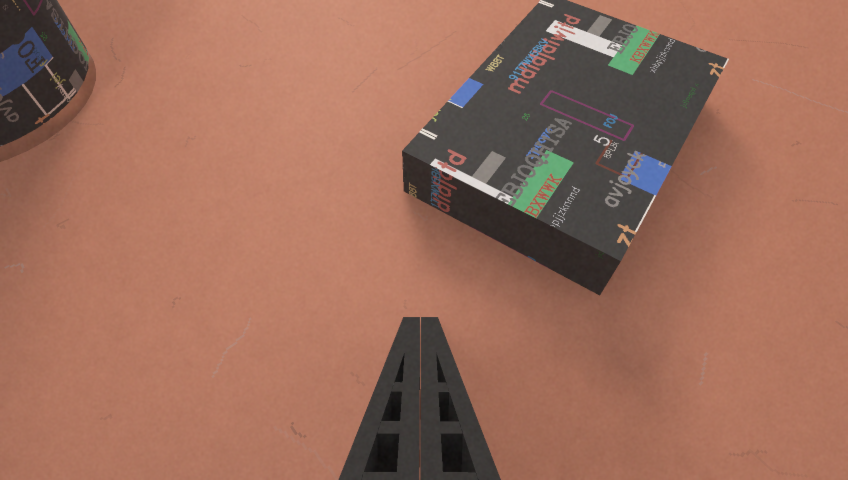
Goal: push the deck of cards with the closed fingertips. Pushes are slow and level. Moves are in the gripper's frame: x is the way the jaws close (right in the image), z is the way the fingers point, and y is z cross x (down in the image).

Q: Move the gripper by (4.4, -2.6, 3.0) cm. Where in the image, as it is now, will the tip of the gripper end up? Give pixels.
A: (585, 196)

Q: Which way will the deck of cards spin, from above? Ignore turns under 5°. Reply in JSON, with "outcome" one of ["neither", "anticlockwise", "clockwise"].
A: {"outcome": "anticlockwise"}
